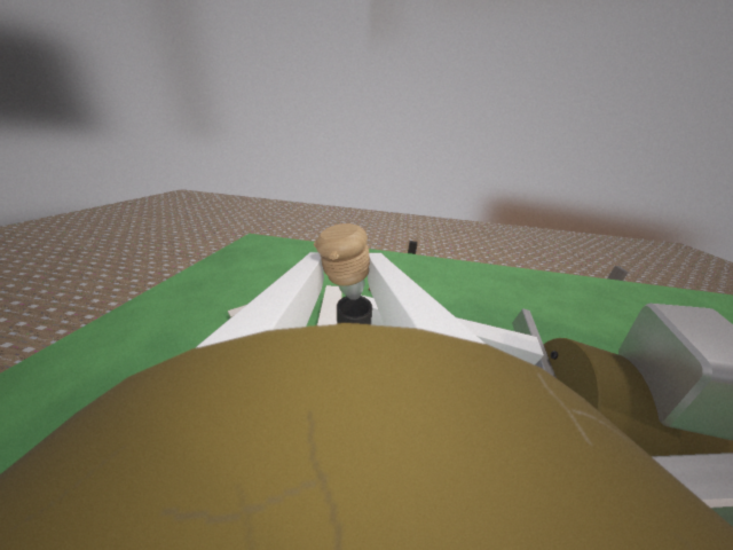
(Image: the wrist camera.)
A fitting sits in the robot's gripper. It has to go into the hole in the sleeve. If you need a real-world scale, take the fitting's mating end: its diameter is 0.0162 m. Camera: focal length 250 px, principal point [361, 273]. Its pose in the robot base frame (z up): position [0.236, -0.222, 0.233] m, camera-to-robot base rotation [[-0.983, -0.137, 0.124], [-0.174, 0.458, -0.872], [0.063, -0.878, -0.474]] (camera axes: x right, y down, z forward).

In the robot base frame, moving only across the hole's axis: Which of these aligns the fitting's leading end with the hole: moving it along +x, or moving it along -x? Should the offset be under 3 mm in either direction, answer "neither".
neither
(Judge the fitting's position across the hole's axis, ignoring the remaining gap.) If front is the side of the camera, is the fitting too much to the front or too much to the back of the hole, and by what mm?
Too much to the back, 5.1 mm.
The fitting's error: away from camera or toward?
Away from the camera.
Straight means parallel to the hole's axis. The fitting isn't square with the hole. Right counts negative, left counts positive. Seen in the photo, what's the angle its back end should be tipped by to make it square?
-12.0°
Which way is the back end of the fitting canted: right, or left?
It's canted left.
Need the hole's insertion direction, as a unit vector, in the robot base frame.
[-0.01, -0.11, -0.99]
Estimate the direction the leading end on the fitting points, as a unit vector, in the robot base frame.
[-0.21, -0.12, -0.97]
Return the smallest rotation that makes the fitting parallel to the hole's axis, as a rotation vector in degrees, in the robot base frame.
[1, -12, 1]
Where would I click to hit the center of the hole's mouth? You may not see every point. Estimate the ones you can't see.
[354, 305]
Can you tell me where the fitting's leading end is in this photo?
[354, 295]
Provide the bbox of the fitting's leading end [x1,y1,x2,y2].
[348, 292, 360, 299]
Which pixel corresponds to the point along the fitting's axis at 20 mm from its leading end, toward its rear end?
[348, 269]
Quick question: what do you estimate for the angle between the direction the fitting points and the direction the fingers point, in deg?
75.2
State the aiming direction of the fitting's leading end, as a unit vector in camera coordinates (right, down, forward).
[0.17, 0.82, 0.54]
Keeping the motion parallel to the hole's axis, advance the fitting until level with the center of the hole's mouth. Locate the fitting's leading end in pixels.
[354, 300]
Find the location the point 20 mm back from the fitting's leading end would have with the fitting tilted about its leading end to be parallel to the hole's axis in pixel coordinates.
[355, 269]
